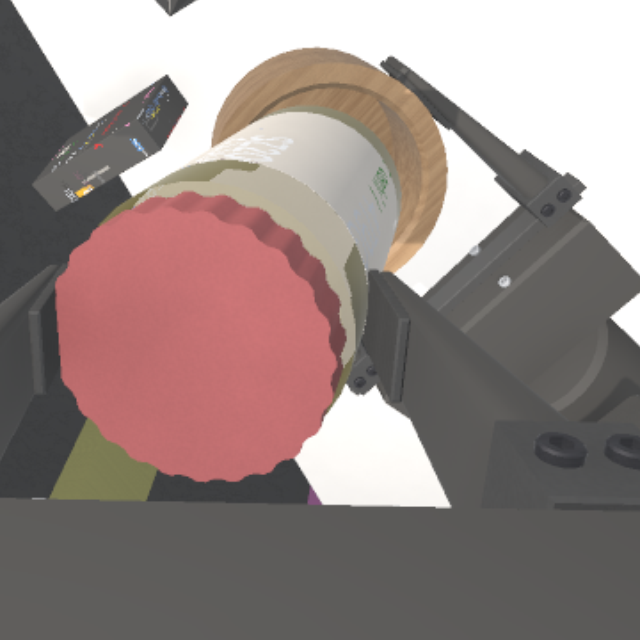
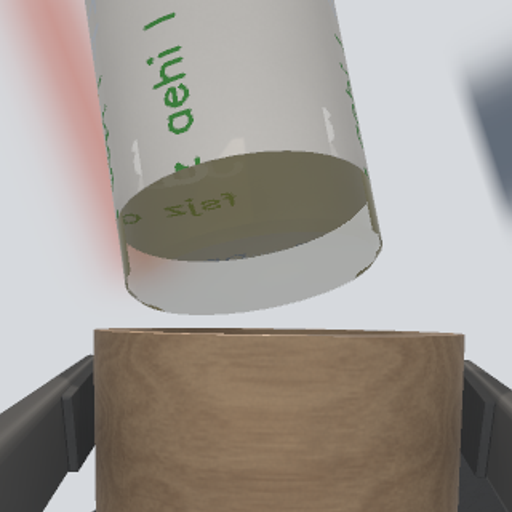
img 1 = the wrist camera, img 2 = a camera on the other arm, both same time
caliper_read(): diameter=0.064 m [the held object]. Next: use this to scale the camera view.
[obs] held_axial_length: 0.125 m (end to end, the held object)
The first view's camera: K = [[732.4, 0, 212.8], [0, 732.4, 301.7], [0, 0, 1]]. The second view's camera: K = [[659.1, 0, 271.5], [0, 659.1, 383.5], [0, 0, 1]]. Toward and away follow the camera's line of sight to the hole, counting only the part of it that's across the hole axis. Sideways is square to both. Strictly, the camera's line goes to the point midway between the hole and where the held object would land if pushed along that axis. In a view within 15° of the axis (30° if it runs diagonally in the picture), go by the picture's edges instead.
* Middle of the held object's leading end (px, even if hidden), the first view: x=308, y=198
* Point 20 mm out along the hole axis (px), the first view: x=334, y=203
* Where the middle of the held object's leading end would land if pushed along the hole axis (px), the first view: x=304, y=188
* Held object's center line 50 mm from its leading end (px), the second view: x=225, y=96
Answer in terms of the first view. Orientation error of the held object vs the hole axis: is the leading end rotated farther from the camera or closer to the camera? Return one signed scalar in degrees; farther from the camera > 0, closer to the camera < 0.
8
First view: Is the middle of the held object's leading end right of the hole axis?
No
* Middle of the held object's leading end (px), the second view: x=256, y=279
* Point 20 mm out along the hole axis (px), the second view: x=279, y=247
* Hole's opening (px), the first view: x=327, y=187
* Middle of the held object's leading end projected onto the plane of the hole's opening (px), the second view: x=255, y=330
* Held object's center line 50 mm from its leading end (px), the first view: x=274, y=241
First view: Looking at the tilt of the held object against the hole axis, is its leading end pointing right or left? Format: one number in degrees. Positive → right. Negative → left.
15
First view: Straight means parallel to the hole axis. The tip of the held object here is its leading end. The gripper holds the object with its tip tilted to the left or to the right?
The tip is tilted to the right.
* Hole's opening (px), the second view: x=278, y=331
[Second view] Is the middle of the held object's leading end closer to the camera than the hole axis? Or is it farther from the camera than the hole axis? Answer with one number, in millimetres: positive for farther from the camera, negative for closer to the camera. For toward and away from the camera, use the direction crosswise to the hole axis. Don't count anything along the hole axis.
6.0
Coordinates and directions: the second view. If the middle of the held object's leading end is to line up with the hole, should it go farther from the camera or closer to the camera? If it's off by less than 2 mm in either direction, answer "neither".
Closer
